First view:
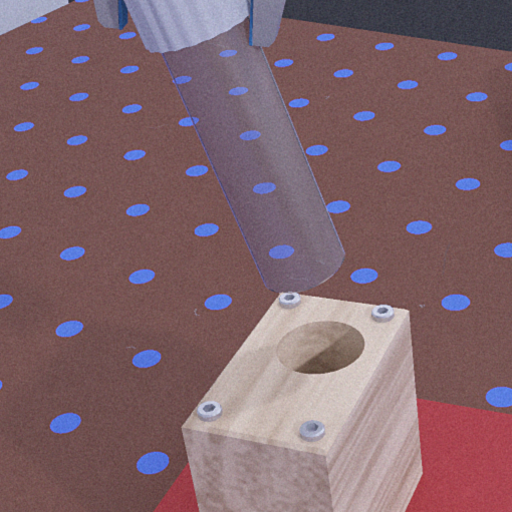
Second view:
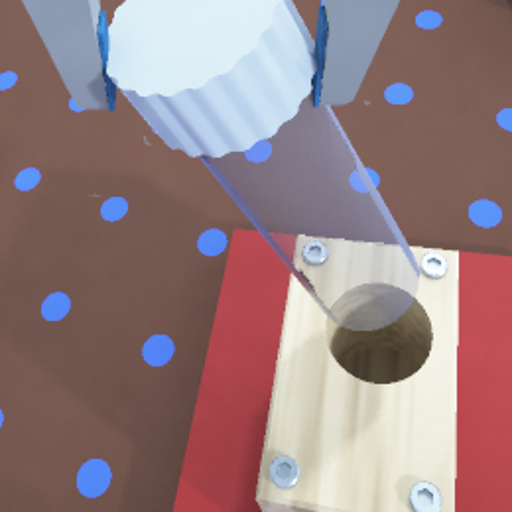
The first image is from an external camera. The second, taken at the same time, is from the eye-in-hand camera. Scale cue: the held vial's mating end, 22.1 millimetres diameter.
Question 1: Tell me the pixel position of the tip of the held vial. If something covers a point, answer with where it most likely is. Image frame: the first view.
x=305, y=270
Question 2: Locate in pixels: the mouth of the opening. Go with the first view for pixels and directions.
x=320, y=346
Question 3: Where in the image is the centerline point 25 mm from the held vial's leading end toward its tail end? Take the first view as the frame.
x=270, y=188
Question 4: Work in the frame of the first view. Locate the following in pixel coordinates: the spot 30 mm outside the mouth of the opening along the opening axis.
x=307, y=251
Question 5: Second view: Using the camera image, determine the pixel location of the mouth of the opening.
x=378, y=331
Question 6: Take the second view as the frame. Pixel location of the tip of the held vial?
x=366, y=280
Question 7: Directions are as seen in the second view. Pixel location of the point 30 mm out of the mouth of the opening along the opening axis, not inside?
x=371, y=266
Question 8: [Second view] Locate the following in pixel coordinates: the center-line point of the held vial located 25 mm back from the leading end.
x=327, y=222
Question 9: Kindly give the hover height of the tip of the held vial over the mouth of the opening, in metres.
0.0241
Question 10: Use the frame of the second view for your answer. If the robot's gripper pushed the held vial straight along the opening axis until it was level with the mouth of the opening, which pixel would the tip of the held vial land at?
x=372, y=331
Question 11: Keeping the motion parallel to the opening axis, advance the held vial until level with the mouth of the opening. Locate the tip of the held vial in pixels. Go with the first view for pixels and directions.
x=315, y=346
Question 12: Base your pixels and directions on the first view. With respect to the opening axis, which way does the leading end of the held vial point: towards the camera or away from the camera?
Towards
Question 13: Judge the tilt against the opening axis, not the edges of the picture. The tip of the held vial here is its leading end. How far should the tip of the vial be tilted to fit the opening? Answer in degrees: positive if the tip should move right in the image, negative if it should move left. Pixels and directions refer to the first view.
-14°
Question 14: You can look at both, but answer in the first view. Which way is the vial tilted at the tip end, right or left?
Right
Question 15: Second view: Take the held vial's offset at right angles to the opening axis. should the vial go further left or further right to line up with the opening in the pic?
further right
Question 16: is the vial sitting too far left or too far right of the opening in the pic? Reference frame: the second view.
too far left
